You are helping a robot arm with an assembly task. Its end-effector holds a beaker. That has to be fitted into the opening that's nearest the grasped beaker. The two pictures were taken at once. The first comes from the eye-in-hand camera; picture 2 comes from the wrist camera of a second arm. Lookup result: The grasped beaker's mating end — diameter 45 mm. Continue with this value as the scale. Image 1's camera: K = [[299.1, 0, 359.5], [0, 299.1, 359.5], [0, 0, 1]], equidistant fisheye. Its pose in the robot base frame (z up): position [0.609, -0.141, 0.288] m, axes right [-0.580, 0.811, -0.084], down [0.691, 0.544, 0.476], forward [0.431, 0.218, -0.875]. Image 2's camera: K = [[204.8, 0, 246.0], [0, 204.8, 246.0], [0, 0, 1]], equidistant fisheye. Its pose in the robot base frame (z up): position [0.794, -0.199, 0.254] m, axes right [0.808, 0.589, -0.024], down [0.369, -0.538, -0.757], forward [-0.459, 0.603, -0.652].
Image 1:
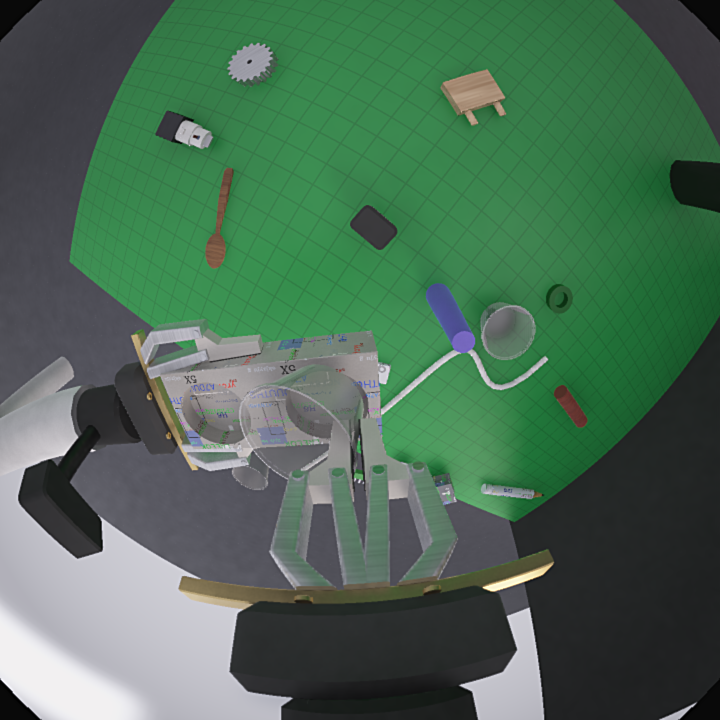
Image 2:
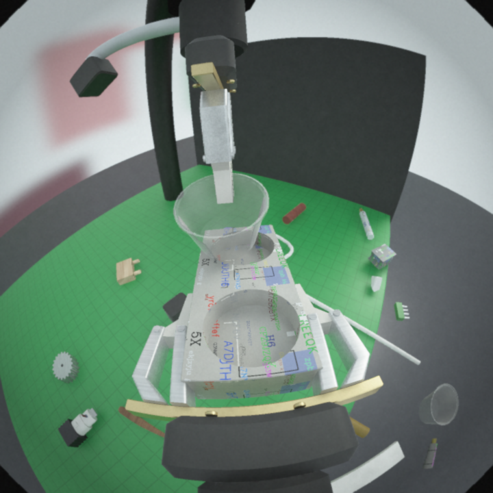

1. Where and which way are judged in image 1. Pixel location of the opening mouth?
(326, 407)

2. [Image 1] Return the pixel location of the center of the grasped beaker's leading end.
(324, 401)

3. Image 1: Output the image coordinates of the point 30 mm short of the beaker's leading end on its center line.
(299, 434)

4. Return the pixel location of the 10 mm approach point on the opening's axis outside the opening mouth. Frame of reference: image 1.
(326, 417)

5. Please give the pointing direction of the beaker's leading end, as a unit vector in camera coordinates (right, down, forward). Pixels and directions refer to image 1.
[0.32, -0.43, 0.85]

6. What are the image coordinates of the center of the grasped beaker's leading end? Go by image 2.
(227, 235)

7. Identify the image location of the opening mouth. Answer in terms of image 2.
(242, 245)

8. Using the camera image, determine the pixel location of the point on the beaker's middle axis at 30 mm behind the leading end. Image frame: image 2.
(221, 207)

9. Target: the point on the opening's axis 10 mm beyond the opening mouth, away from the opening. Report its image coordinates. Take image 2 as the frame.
(241, 234)

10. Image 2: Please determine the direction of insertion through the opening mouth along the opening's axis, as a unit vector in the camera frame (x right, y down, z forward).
[0.06, 0.84, 0.54]

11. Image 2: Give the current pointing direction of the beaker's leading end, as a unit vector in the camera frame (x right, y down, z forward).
[0.05, 0.58, 0.81]

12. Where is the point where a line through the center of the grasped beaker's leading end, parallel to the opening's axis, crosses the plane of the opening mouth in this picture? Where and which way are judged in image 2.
(228, 246)

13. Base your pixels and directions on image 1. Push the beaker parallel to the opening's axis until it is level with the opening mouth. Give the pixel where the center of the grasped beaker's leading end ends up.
(325, 391)

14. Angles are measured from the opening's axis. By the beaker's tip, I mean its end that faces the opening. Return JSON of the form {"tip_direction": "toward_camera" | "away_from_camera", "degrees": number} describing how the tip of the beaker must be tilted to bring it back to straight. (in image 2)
{"tip_direction": "toward_camera", "degrees": 22}

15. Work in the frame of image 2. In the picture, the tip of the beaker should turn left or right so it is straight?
left

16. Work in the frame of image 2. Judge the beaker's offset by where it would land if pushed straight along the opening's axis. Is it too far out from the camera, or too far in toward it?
Too far out from the camera, 1.2 mm.

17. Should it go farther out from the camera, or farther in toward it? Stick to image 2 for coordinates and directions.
Farther in toward the camera, 1.2 mm.

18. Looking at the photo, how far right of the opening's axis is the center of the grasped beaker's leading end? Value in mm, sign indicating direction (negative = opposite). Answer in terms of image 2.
-11.3

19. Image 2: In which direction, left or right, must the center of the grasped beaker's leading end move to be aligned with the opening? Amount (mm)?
right, 11.3 mm

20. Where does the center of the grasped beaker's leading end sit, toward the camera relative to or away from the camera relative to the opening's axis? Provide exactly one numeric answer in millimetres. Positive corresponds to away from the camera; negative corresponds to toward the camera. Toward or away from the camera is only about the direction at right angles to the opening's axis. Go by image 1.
-11.3

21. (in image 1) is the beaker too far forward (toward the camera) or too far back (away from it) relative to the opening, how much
too far forward, 11.3 mm
